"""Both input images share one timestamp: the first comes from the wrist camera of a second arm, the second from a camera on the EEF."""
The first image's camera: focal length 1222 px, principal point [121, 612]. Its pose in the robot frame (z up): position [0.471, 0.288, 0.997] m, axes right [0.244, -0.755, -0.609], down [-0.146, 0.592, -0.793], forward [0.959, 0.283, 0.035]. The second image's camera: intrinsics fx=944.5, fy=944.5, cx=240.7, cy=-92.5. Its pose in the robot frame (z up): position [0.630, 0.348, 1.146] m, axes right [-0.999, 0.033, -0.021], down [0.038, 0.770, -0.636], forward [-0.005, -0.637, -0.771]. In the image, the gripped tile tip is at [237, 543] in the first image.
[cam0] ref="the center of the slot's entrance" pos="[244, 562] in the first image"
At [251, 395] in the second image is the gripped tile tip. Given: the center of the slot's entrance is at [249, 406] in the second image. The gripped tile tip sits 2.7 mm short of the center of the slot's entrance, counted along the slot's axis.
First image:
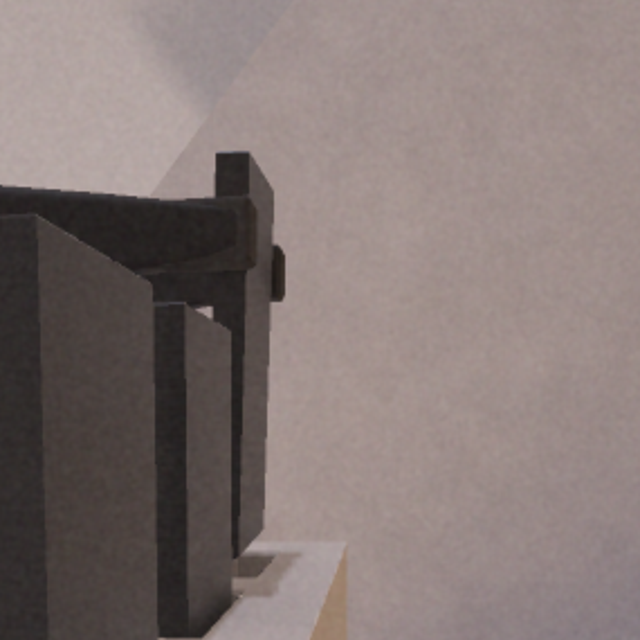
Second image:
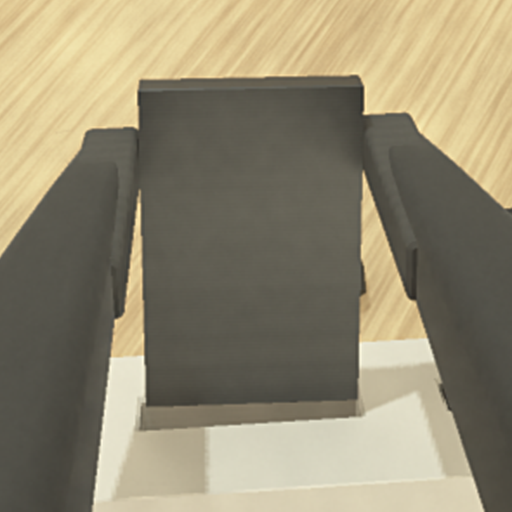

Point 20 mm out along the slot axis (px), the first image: [244, 408]
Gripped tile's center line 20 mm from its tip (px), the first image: [241, 387]
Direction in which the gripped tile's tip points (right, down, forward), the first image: [-0.01, 0.98, 0.19]
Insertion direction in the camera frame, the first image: [0.02, 0.99, 0.15]
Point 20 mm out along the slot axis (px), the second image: [244, 281]
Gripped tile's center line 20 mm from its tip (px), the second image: [251, 264]
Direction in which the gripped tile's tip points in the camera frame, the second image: [0.01, 0.98, 0.18]
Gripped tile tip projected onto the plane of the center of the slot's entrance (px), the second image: [252, 411]
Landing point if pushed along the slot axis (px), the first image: [237, 563]
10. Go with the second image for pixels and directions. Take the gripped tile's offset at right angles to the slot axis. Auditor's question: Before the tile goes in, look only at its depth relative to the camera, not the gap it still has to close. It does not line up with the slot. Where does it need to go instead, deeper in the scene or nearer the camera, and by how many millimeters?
Deeper in the scene, 0.9 mm
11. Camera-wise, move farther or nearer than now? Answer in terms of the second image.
Farther
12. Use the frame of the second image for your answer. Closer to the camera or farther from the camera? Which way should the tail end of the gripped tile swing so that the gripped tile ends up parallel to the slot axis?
Closer
